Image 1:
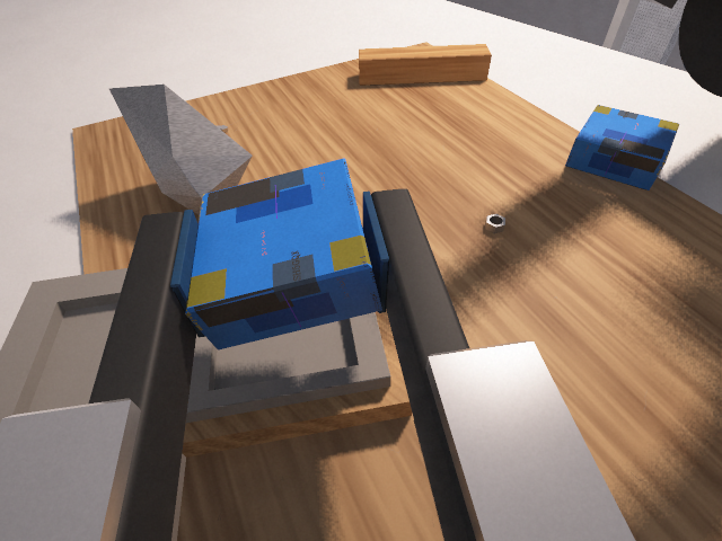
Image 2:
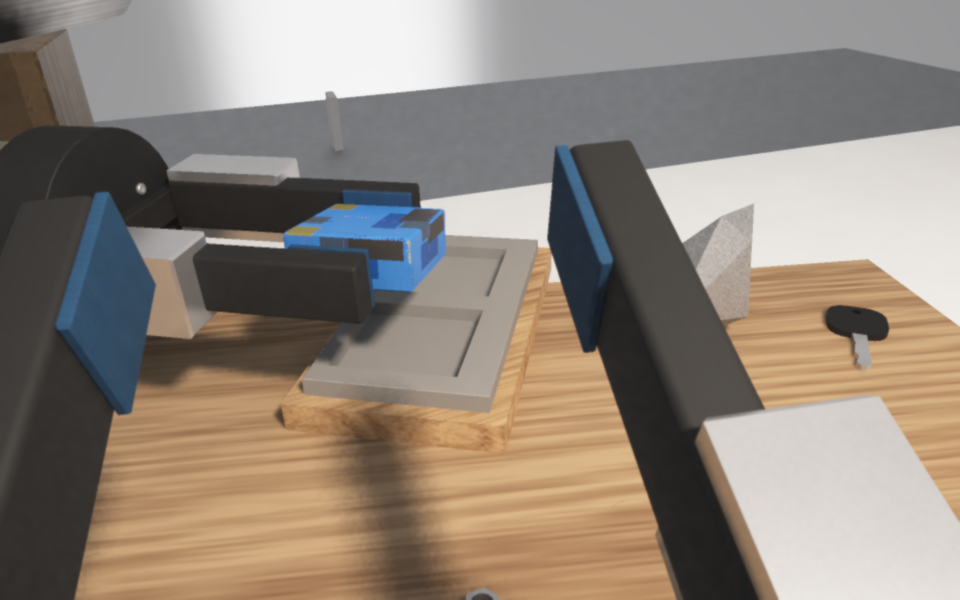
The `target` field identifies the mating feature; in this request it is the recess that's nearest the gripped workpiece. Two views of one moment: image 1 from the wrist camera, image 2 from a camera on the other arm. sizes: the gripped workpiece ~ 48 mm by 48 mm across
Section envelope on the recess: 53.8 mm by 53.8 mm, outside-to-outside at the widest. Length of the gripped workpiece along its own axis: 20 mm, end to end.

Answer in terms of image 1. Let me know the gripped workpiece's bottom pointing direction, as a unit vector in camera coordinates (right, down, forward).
[0.18, 0.62, 0.76]
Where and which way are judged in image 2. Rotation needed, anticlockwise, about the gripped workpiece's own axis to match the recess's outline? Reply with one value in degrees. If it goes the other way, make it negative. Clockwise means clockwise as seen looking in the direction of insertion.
+1
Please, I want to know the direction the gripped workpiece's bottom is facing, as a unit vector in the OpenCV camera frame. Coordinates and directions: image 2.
[0.00, 0.94, 0.35]
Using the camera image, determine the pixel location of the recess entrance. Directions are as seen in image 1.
[281, 317]
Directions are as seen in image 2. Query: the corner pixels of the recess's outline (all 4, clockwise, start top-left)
[370, 301], [483, 310], [457, 377], [327, 365]
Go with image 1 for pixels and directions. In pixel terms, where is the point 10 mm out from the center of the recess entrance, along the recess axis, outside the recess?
[276, 302]
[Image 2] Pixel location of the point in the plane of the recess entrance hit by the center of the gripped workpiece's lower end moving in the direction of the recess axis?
[380, 347]
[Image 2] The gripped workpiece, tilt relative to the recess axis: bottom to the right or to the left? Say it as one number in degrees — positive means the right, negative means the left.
-3
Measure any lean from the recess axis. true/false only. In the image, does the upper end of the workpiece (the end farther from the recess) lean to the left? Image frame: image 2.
false
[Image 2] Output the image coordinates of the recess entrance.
[410, 336]
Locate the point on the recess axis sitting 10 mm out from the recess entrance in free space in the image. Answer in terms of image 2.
[408, 315]
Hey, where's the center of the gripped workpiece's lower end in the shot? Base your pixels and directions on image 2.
[372, 269]
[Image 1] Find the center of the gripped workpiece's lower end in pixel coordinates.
[295, 269]
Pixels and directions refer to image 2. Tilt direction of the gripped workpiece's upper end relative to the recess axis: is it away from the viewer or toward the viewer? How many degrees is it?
away, 8 deg
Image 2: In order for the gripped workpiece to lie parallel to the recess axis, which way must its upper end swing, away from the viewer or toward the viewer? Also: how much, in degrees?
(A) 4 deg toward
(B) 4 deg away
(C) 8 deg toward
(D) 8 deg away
C
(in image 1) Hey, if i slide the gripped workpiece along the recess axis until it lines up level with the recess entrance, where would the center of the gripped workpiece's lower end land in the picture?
[310, 332]
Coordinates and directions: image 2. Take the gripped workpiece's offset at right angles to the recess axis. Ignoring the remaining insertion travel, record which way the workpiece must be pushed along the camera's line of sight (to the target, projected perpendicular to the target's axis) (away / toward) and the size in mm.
Away, 6.8 mm
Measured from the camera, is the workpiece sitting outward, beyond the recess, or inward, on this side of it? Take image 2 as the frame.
Inward
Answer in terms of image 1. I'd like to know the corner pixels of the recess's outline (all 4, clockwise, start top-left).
[216, 277], [338, 259], [358, 364], [208, 390]
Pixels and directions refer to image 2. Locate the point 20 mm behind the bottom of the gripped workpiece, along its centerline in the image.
[369, 220]
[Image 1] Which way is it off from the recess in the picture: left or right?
Right
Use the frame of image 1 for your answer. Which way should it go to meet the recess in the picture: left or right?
Left
